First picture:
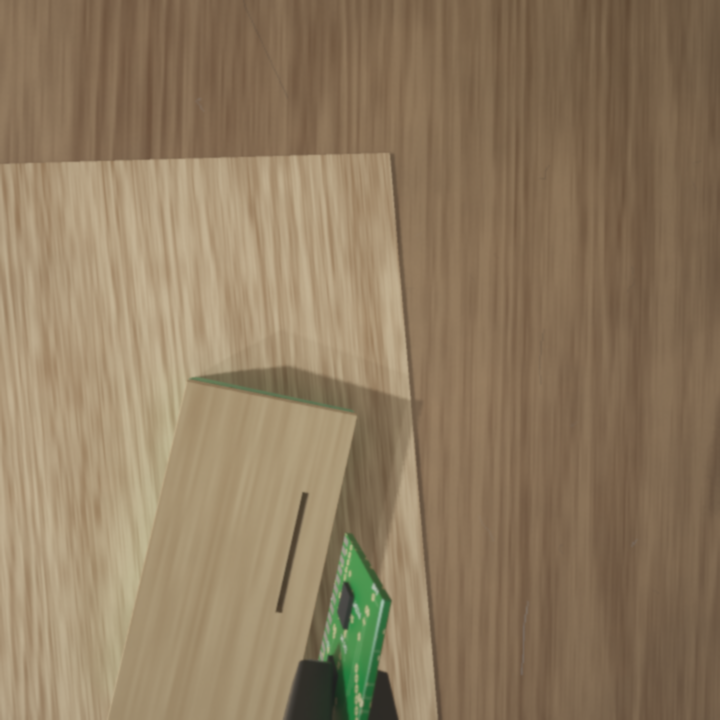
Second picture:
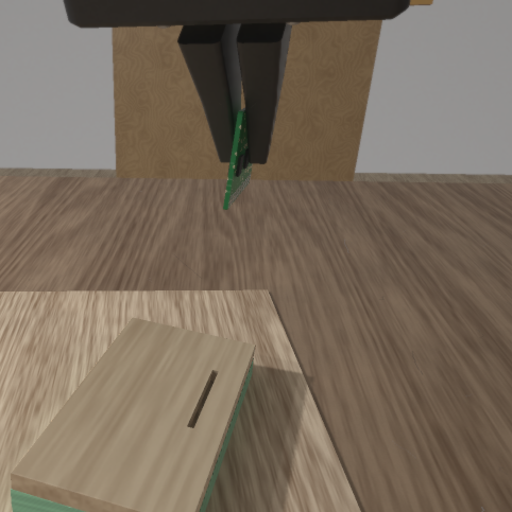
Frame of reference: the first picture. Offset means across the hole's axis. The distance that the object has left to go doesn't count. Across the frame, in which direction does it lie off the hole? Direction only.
right

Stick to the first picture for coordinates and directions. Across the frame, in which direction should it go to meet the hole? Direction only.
left

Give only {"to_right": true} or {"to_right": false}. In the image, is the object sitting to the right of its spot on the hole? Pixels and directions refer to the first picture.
{"to_right": true}

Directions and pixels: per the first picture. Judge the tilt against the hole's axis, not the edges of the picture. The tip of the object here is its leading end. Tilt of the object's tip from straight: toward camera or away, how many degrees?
Away, 2°

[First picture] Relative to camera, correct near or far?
Far
